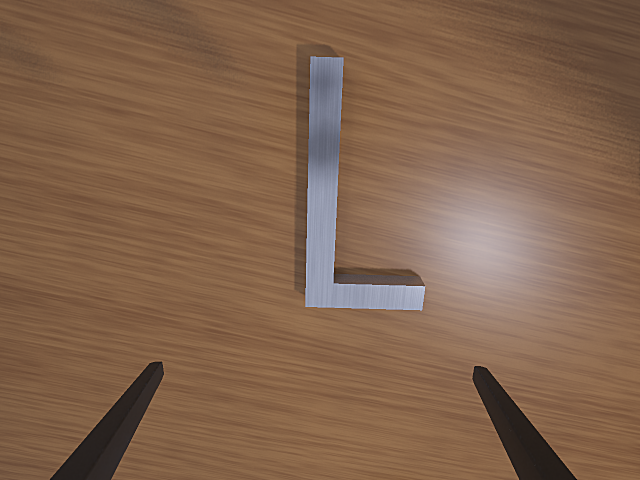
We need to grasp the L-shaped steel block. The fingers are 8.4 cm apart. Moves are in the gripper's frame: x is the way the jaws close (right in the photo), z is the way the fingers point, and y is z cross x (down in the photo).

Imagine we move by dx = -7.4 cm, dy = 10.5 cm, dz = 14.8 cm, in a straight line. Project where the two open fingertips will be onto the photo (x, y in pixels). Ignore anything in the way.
[151, 354] and [272, 356]

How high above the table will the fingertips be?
1.4 cm

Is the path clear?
Yes.
